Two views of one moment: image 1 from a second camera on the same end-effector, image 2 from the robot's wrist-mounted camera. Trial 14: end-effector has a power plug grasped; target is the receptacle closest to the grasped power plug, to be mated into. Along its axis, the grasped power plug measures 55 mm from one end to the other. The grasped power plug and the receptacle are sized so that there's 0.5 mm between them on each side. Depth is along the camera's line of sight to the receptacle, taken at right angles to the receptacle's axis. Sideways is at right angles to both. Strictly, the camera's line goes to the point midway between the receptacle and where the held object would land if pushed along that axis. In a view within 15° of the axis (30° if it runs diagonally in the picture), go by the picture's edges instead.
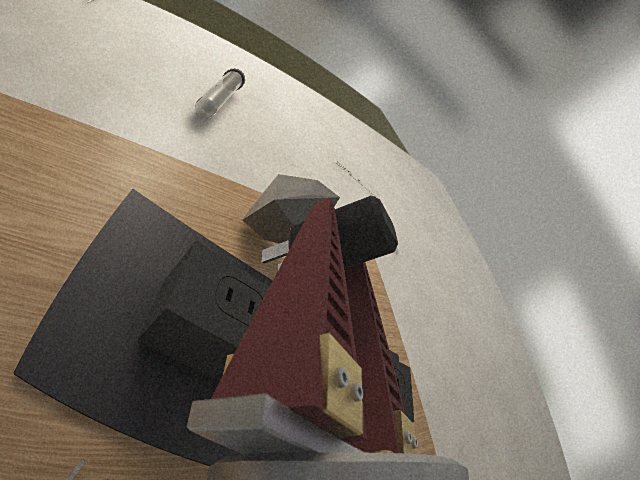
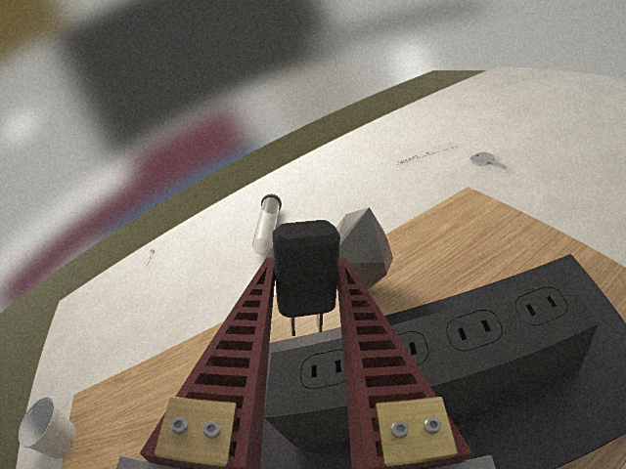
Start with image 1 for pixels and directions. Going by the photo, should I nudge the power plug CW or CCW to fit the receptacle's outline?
Nudge it 12° CW.
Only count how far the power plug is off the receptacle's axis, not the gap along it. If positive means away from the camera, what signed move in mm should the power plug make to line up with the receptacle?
-5 mm
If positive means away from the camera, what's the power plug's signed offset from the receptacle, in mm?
+5 mm
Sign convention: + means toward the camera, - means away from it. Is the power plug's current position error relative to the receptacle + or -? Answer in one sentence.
The error is -.
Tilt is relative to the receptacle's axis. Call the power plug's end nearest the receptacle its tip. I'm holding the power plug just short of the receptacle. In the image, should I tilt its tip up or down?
Down
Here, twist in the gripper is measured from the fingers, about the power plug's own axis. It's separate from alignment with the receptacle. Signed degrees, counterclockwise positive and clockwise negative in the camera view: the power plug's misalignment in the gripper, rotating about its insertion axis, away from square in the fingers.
11°
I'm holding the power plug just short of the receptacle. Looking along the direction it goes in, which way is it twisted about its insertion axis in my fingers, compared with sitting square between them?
Counterclockwise
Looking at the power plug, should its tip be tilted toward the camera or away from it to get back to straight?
away
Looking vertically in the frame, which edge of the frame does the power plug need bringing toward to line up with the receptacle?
The bottom edge
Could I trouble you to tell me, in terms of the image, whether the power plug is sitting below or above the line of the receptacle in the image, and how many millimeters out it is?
Above, 5 mm
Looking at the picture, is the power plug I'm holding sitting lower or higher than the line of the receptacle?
higher
